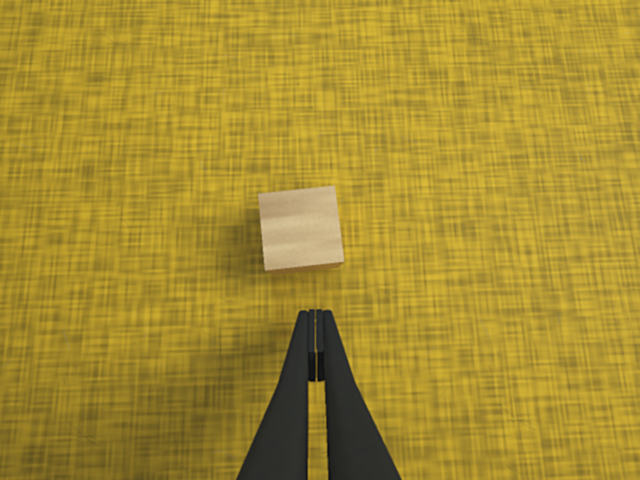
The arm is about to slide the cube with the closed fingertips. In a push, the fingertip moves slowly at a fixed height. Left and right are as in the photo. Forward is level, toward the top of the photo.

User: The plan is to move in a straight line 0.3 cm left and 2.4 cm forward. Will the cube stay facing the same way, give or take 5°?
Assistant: Yes

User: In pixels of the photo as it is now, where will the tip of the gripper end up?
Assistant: [307, 260]

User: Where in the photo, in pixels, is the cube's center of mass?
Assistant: [302, 234]
